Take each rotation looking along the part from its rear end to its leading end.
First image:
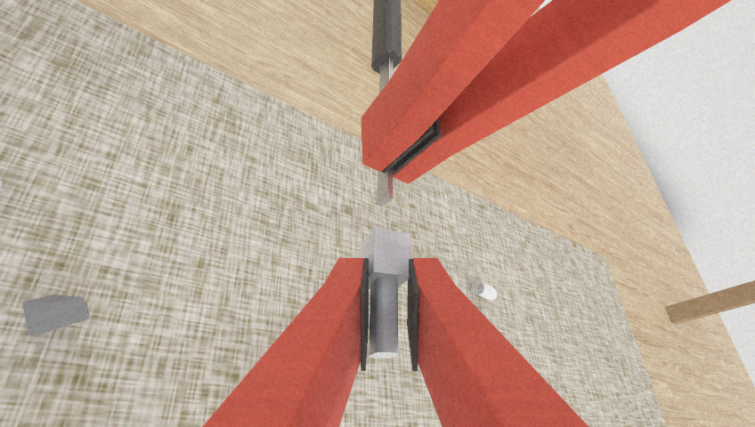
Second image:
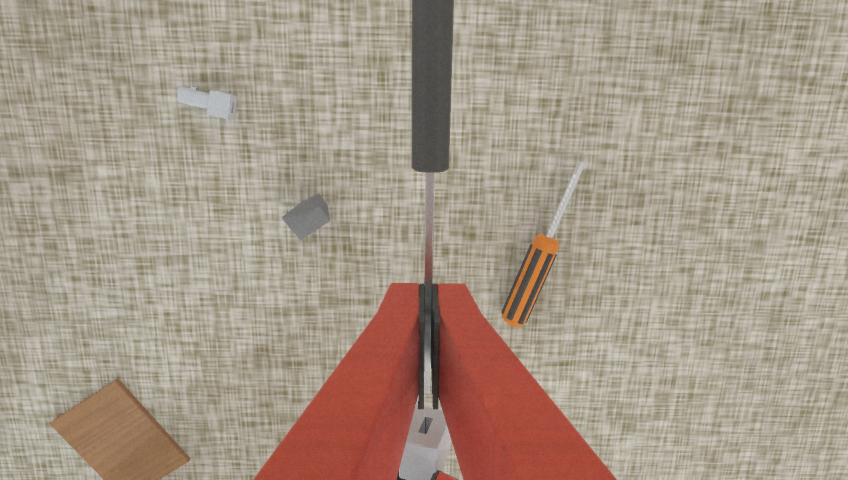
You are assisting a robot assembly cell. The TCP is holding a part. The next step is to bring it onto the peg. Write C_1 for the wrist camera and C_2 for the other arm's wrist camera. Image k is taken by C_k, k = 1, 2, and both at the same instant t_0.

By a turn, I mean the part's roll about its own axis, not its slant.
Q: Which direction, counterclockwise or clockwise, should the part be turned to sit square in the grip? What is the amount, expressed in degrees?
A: counterclockwise, 19°
